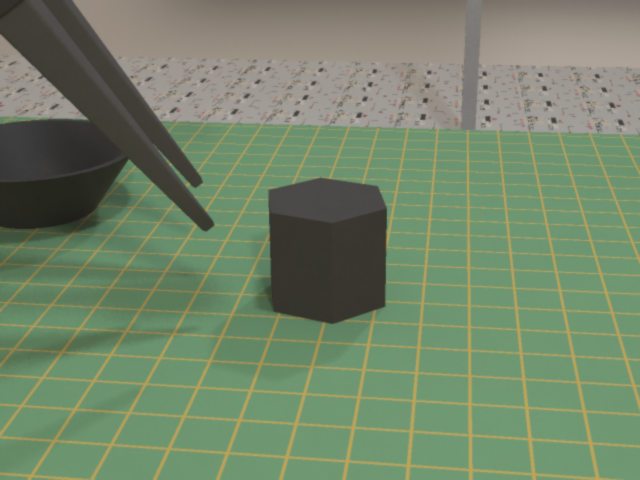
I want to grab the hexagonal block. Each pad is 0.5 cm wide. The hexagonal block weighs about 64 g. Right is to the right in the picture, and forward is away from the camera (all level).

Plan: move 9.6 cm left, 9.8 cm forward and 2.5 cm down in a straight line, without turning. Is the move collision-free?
No.
